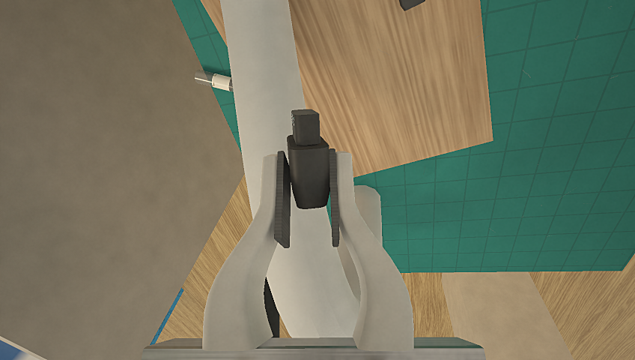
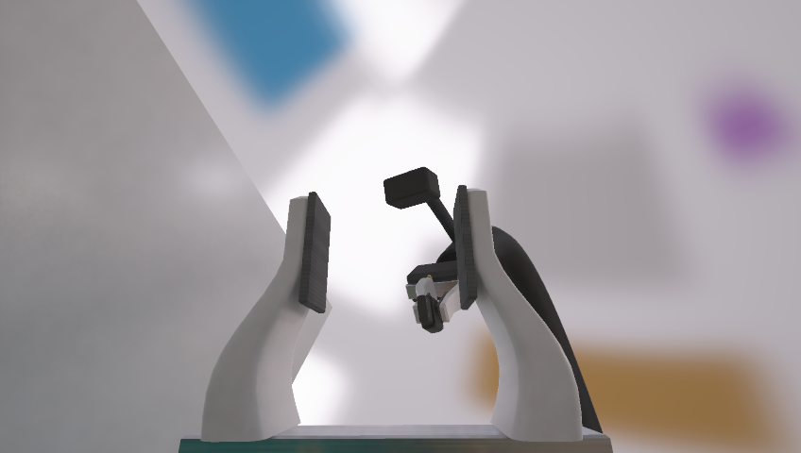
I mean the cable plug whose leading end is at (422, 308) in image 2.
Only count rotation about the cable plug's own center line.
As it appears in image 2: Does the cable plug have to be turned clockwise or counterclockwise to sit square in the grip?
Clockwise

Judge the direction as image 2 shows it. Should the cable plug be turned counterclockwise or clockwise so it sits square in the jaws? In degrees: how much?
10° clockwise

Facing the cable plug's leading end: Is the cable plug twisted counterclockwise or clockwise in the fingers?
Counterclockwise
